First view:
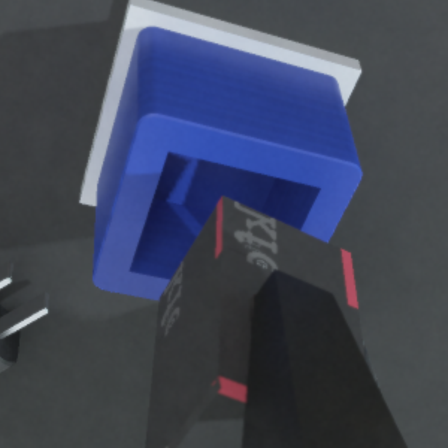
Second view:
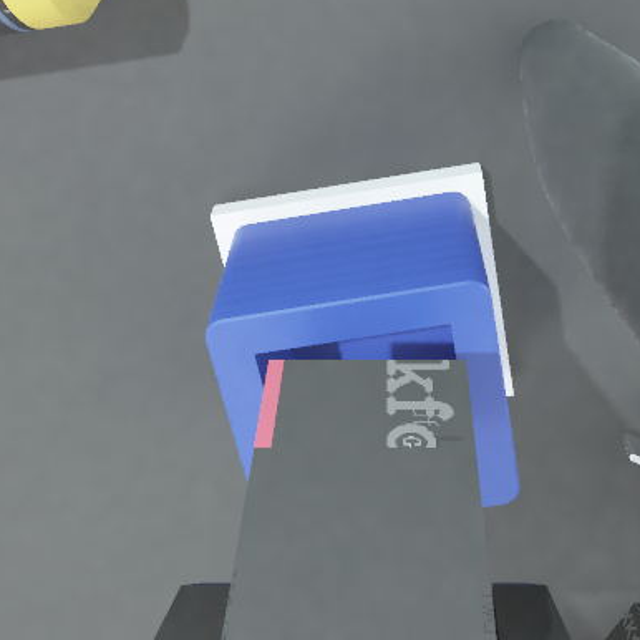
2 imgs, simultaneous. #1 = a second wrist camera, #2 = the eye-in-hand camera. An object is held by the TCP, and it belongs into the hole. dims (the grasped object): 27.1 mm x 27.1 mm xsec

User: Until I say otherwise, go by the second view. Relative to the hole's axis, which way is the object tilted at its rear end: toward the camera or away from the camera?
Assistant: away
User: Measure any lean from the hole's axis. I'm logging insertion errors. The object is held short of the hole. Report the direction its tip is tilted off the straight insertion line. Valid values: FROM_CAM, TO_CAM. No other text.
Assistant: TO_CAM
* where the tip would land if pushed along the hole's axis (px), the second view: (368, 386)
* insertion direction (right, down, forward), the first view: [-0.07, -0.76, 0.65]
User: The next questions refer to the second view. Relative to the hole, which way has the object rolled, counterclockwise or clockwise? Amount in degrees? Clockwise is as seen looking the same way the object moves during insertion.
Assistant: clockwise, 10°
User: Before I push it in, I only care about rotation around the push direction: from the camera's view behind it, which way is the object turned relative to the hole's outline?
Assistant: Clockwise
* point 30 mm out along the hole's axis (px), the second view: (369, 574)
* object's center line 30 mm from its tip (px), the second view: (363, 618)
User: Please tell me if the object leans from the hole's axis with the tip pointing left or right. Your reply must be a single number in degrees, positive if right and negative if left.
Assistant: 1
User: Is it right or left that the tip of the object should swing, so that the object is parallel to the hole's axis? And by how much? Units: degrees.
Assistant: left, 1°
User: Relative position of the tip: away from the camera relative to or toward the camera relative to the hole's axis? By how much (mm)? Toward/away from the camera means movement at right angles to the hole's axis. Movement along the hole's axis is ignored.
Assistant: toward, 6.1 mm
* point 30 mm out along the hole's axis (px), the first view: (231, 342)
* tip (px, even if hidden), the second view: (368, 426)
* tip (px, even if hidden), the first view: (252, 272)
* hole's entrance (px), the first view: (221, 231)
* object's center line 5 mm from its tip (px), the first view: (252, 289)
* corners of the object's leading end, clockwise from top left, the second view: (277, 360), (458, 360), (452, 487), (286, 487)
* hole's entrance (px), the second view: (369, 418)
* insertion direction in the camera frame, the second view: [-0.02, -0.39, 0.92]
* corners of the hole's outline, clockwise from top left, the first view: (168, 151), (321, 188), (266, 299), (128, 271)
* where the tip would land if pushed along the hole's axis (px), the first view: (248, 241)
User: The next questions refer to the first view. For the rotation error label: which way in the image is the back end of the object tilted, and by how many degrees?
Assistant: Left, 4°
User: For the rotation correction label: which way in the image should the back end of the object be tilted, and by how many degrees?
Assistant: Right, 4°
